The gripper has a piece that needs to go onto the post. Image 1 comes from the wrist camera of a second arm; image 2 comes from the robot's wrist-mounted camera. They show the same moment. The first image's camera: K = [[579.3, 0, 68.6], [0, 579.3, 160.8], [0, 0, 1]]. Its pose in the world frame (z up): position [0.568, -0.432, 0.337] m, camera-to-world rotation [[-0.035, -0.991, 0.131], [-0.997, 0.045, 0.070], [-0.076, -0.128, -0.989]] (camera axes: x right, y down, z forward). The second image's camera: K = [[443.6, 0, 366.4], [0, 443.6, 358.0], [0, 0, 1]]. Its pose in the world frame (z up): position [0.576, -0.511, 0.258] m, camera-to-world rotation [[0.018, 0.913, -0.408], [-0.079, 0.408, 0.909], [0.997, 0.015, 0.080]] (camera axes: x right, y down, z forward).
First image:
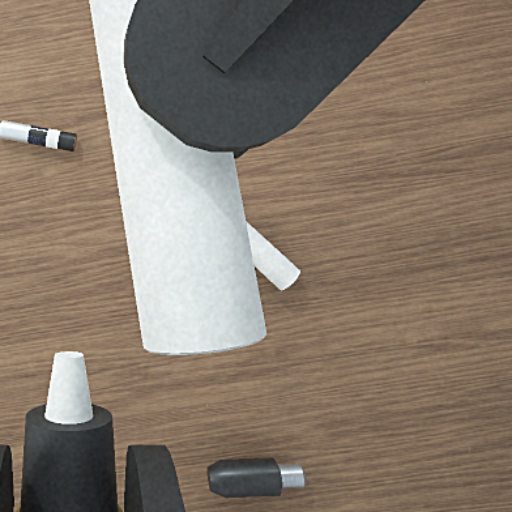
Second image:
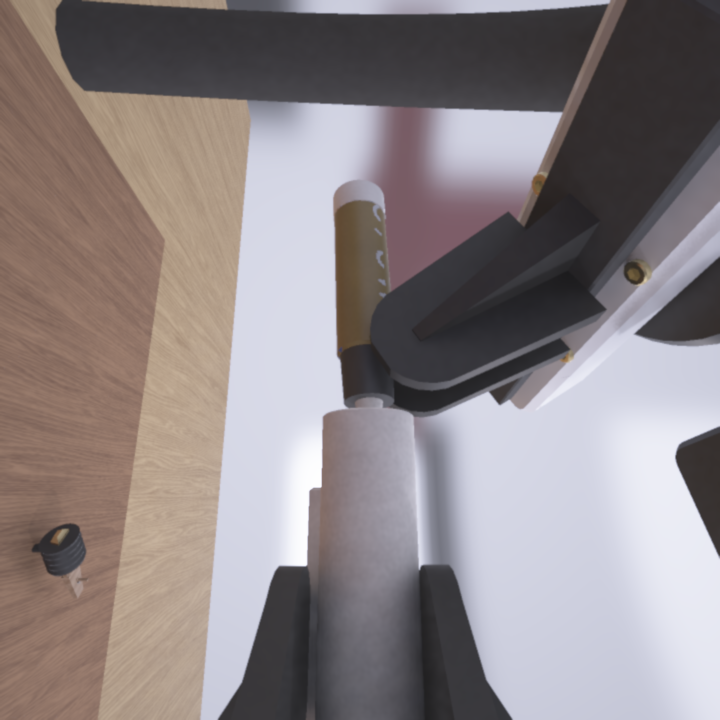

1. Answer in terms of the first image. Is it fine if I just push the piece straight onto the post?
No. Tilt the piece's back end 8 degrees to the right, pivoting on its leading end. Shift the piece 16 mm to the left and 2 mm nearer to the camera. Then slide it straight on.
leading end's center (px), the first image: (204,341)
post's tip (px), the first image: (69,354)
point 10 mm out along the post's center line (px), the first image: (69,269)
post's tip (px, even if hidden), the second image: (370,435)
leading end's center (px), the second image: (367,416)
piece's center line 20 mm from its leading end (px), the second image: (368,550)
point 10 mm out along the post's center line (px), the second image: (373,488)
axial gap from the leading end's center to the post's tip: 1 mm
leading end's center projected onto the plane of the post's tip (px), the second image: (367,407)
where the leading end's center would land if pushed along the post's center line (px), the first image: (204,353)
